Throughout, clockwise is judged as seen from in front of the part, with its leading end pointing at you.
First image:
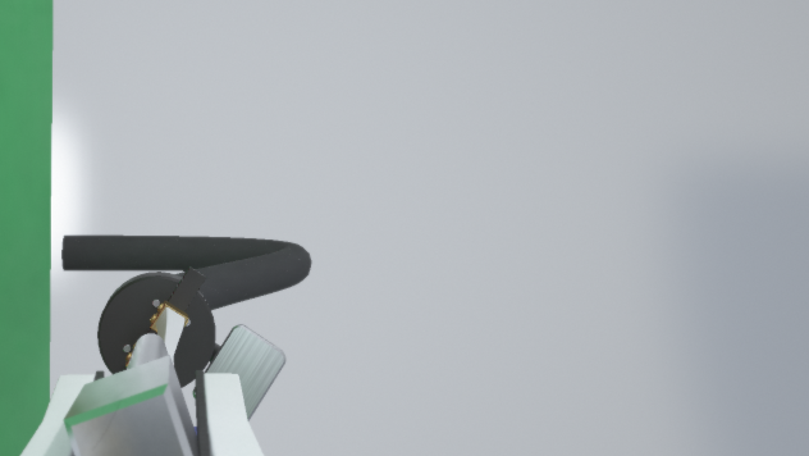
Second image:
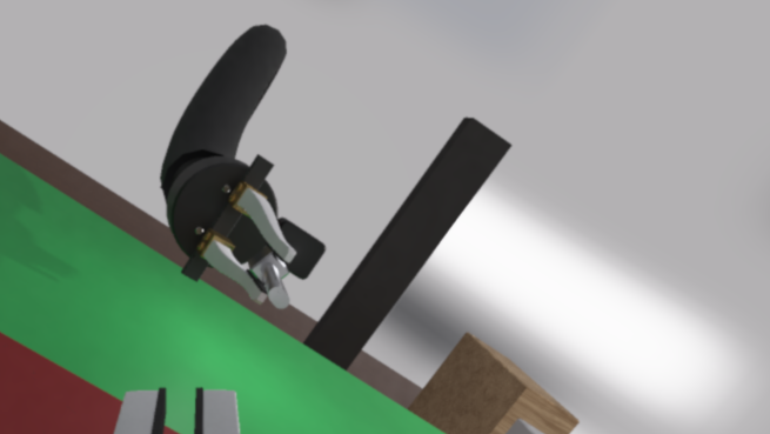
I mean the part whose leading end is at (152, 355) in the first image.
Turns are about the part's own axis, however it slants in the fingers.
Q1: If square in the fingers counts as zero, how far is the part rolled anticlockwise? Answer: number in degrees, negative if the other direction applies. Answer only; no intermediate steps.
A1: -19
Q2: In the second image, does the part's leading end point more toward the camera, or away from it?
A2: toward
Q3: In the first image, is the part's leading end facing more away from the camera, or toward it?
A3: away
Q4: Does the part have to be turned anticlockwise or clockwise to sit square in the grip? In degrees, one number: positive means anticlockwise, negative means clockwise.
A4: 19
